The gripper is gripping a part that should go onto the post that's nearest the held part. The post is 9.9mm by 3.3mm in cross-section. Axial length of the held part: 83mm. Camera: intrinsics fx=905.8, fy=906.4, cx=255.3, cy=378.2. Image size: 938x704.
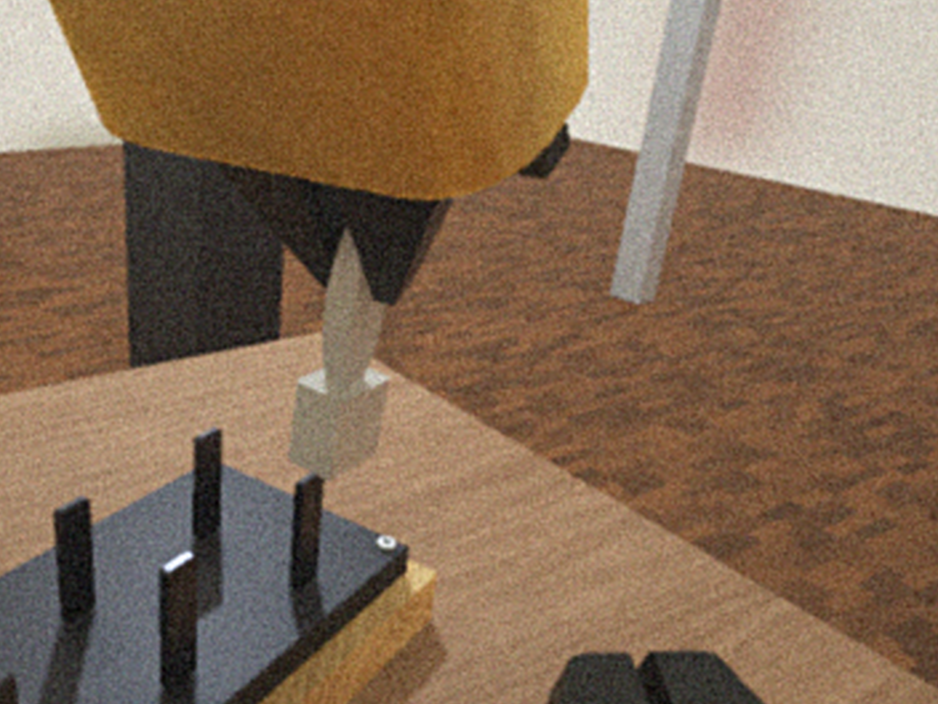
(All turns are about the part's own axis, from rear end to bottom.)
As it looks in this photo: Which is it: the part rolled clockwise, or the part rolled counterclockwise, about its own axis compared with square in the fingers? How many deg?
clockwise, 3°
